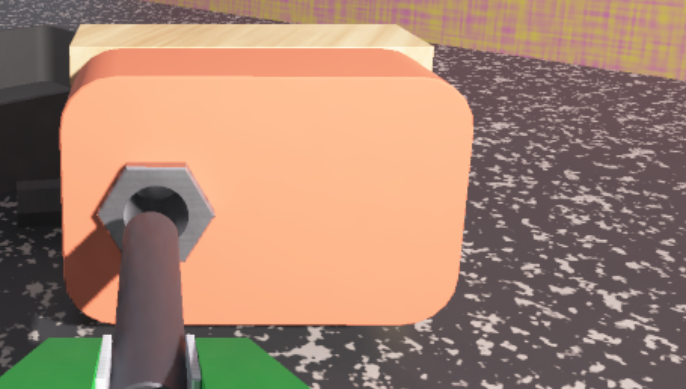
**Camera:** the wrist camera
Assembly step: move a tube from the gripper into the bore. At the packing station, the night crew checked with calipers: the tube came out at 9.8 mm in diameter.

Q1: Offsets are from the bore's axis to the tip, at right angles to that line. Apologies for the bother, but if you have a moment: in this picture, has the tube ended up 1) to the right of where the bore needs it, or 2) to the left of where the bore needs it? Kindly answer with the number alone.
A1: 2
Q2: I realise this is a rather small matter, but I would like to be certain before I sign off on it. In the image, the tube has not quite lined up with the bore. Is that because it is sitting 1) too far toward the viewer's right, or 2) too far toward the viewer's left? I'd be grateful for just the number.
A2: 2
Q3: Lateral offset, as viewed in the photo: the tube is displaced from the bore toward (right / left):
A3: Left
